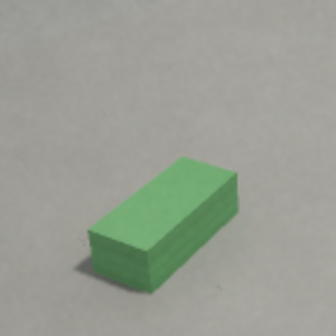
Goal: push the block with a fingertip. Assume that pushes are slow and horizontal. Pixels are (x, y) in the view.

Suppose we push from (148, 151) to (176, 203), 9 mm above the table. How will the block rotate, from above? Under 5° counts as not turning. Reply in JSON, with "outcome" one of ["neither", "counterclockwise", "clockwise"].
{"outcome": "clockwise"}
